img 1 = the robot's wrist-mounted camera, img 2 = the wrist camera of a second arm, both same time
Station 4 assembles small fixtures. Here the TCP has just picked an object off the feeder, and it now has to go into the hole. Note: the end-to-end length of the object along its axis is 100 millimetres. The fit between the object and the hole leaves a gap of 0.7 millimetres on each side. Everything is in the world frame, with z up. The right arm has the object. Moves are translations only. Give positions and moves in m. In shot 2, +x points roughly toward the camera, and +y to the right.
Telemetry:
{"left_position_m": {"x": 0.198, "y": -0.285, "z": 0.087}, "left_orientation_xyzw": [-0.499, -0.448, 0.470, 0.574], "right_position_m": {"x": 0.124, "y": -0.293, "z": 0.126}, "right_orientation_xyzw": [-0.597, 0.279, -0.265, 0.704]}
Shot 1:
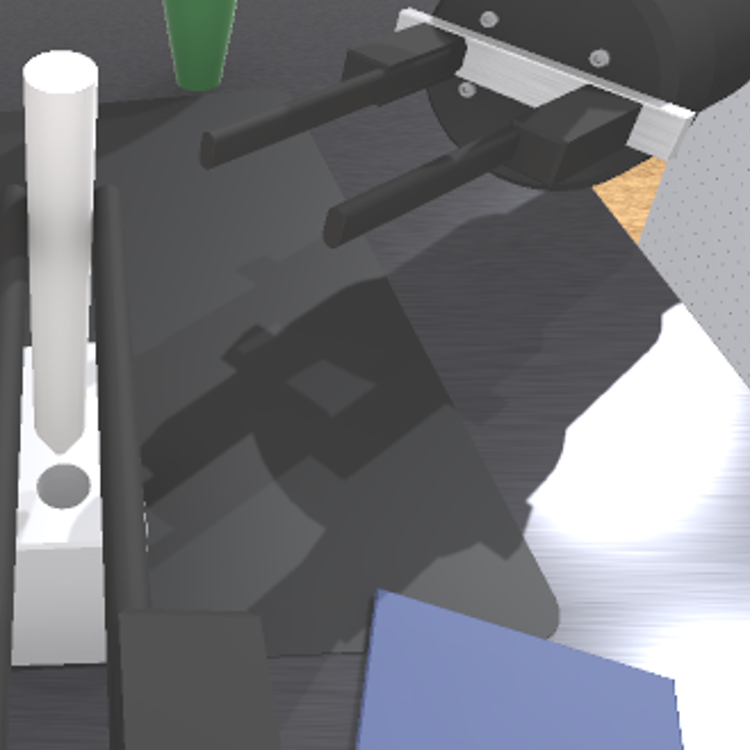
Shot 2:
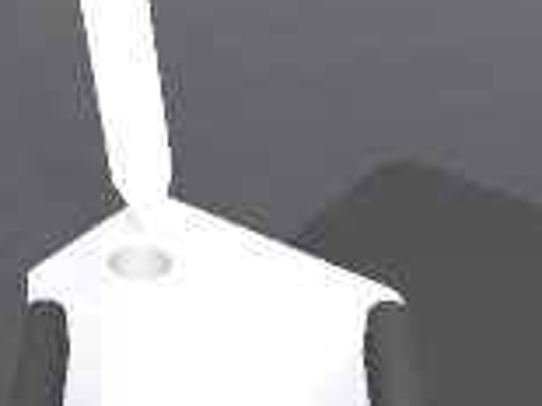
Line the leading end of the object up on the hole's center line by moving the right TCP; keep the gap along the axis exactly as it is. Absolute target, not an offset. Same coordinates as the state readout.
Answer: {"x": 0.123, "y": -0.295, "z": 0.126}
